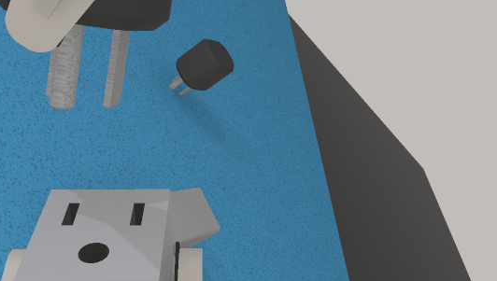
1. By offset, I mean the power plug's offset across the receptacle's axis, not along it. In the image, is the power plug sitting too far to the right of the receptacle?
No
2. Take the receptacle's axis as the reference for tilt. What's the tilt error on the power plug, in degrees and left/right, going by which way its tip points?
14° left
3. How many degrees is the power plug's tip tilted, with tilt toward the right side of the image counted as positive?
-14°
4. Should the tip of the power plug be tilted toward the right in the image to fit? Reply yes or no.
yes
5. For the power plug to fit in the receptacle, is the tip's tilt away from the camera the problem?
No
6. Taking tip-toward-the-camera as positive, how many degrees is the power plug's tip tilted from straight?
15 degrees
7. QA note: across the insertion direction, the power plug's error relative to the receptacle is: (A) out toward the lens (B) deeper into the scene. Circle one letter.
B
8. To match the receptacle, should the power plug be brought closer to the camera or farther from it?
Closer
